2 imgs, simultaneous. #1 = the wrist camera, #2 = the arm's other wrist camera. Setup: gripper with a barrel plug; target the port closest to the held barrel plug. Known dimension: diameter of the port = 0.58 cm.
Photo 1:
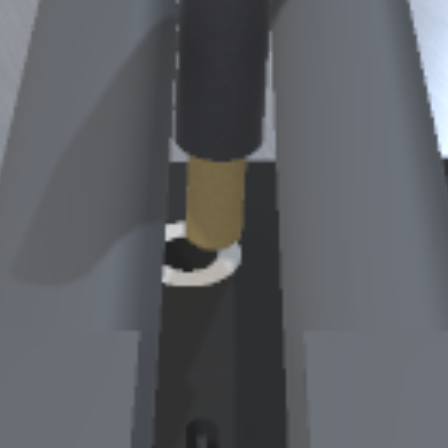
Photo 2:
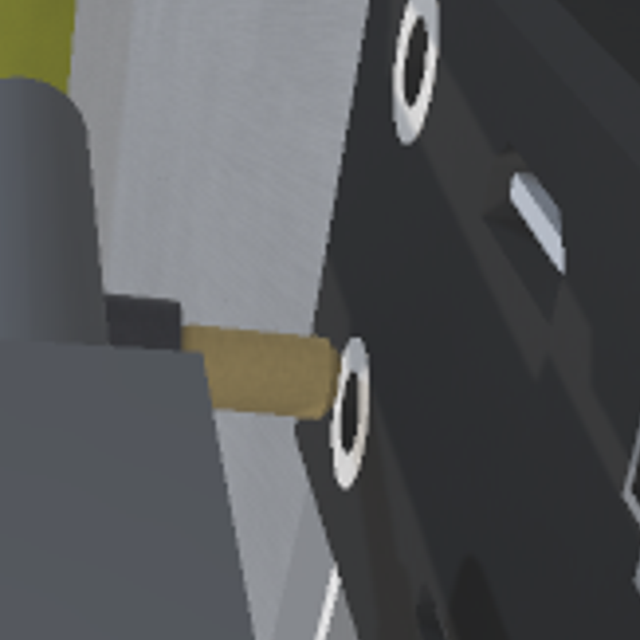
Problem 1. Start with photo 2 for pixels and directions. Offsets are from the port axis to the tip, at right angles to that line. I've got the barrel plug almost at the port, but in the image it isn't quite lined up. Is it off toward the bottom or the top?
top
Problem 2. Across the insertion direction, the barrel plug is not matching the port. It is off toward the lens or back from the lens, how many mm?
Toward the lens, 1.0 mm.
